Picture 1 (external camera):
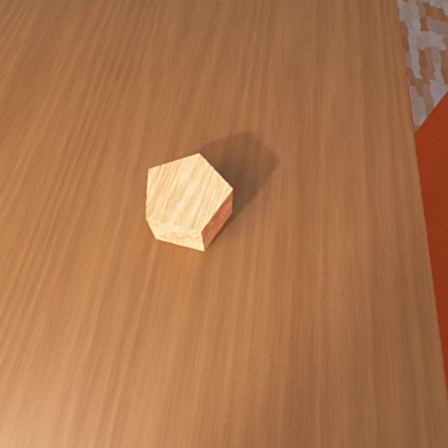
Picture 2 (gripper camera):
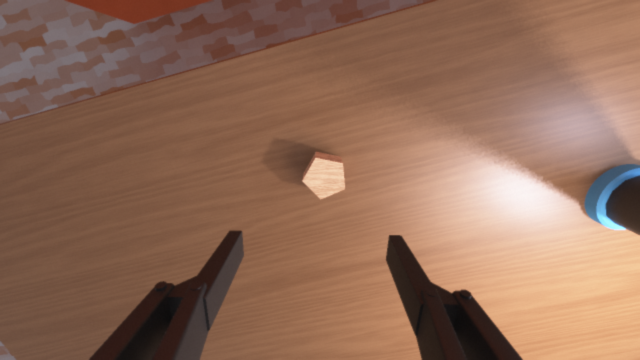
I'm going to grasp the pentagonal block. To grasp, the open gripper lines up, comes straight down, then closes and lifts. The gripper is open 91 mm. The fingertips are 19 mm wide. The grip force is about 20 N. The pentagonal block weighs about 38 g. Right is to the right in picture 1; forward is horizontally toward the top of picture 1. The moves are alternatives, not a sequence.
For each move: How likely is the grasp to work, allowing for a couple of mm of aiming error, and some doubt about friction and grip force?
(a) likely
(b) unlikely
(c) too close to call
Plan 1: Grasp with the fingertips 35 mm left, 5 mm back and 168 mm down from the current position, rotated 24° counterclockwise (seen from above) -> c
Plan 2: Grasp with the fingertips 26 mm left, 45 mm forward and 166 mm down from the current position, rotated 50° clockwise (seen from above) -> b
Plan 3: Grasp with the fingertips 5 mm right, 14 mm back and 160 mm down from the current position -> b
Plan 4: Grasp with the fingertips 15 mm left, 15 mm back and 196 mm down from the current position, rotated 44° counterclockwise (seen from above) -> a
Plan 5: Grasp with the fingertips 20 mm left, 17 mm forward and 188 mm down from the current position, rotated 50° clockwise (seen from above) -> a
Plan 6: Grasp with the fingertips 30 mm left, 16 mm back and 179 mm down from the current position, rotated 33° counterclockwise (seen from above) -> a
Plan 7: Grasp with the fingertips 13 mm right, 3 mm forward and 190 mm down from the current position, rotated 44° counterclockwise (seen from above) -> b
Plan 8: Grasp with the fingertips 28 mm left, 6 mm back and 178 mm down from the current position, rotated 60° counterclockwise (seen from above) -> a
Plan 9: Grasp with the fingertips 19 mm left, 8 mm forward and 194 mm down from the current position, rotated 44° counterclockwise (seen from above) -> a
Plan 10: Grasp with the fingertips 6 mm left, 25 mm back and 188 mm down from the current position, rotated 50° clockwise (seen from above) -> b
